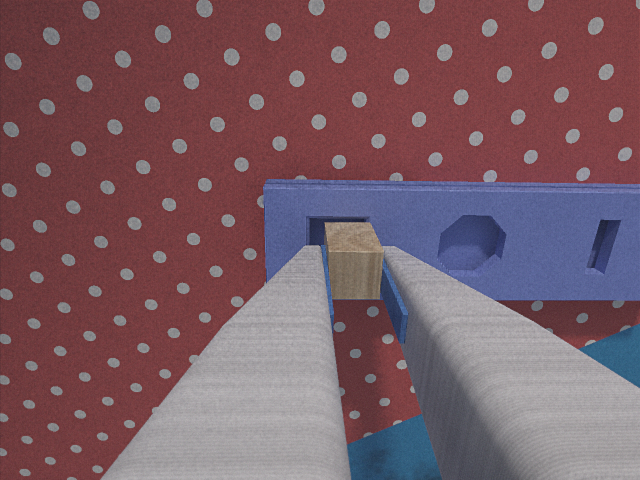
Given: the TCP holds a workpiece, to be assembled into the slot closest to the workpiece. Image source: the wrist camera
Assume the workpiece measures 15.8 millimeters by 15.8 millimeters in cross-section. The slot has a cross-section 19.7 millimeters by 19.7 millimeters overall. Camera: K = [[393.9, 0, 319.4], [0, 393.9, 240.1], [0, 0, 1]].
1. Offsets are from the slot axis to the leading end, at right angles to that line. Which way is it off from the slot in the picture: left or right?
Right

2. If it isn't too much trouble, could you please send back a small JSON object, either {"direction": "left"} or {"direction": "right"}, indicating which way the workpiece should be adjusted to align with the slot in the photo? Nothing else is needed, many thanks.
{"direction": "left"}

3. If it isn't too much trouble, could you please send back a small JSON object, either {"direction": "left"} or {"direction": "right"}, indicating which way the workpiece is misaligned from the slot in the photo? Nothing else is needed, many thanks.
{"direction": "right"}
